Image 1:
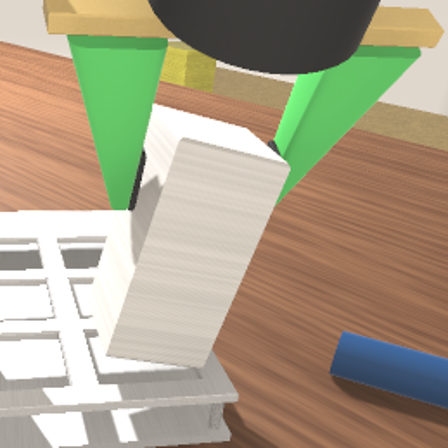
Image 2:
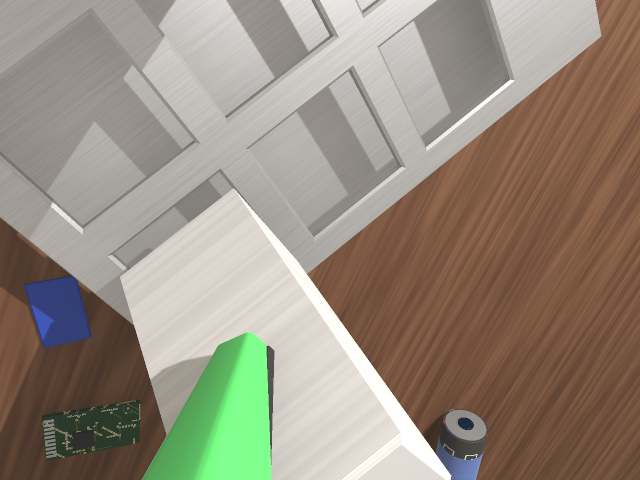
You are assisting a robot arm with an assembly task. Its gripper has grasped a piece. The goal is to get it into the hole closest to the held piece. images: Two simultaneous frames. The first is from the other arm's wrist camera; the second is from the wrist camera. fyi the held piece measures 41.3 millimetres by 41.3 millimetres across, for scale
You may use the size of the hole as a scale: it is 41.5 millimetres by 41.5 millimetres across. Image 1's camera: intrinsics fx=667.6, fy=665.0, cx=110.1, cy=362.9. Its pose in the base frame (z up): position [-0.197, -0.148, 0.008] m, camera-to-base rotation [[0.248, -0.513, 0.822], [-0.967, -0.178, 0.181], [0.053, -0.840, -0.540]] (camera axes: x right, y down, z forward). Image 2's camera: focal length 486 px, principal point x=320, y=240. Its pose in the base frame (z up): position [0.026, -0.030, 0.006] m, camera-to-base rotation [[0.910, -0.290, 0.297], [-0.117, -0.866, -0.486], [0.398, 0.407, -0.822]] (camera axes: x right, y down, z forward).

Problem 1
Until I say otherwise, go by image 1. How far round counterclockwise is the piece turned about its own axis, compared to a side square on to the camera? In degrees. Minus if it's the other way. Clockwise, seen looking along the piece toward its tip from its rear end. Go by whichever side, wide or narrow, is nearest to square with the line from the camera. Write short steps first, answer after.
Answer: Across its tip, its midline runs from x=97, y=329 to x=184, y=341
Square to the camera, that would run from x=98, y=319 to x=186, y=351
So it's rolled about 24° counterclockwise
So: 24
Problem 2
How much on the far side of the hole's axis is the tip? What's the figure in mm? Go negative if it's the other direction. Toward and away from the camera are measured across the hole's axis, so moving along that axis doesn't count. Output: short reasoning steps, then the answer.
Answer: Image 1: tip at x=142, y=335, hole at x=141, y=352
Image 2: tip at x=216, y=265, hole at x=208, y=257
Let g be the gap along the axis, d the offset away from image 1's camera, and s the offset to the right in image 1
s ≈ -0.3 mm
In image 1 it looks 7.2 mm out along the axis: 0.85 g + 0.52 d = 7.2
In image 2 it looks 1.2 mm across the axis (right is positive): 1.0 d + 0.01 s = 1.2
Solving: g = 7.7 mm, d = 1.2 mm
So: 1.2
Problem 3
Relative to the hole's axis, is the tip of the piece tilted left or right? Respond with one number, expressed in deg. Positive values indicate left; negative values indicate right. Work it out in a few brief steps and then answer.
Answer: Tip at x=142, y=335
50 mm back along its center line: x=182, y=226
If it were straight, that would be at x=152, y=221
The difference has a component of 30.5 px right
At about 2.67 px/mm, that's 30.5 / 2.67 = 11.4 mm
Its rear end leans asin(11.4 / 50) = 13° that way, so its tip points left
So: 13
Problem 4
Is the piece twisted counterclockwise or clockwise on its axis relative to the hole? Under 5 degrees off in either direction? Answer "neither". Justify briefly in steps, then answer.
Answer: Across its tip, its midline runs from x=97, y=329 to x=184, y=341
Matched to the hole, that would run from x=97, y=328 to x=184, y=342
So it's rolled about 2° counterclockwise
So: neither
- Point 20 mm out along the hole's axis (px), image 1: x=145, y=311
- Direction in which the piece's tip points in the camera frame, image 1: [-0.28, 0.81, 0.52]
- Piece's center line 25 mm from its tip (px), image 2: x=244, y=319
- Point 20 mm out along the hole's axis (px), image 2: x=222, y=286
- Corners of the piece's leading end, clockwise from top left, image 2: x=125, y=273, x=231, y=191, x=291, y=259, x=203, y=328
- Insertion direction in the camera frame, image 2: [-0.40, -0.41, 0.82]
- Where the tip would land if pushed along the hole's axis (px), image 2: x=211, y=255
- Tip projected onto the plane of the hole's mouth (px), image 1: x=140, y=351
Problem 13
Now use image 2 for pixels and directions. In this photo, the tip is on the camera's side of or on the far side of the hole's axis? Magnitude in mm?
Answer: 0.3 mm to the camera's side
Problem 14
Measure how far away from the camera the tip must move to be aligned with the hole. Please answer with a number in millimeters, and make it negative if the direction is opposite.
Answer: 0.3
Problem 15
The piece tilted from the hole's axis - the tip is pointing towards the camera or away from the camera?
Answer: Towards
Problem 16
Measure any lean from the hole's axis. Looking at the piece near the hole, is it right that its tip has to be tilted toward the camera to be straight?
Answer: No
